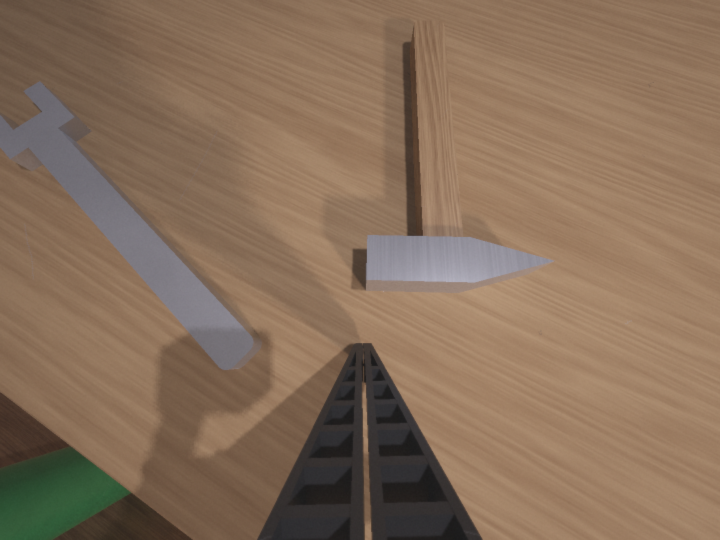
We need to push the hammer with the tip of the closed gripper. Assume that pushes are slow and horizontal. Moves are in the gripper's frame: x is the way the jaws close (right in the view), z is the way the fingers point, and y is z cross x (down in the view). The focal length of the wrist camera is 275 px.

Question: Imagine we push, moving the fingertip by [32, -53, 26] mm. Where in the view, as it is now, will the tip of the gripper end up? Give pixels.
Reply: [417, 242]

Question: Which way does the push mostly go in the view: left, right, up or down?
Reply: up

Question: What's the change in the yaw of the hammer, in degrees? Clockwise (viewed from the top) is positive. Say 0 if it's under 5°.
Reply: 21

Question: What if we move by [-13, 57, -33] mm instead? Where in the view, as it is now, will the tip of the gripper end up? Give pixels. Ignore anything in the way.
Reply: [336, 521]
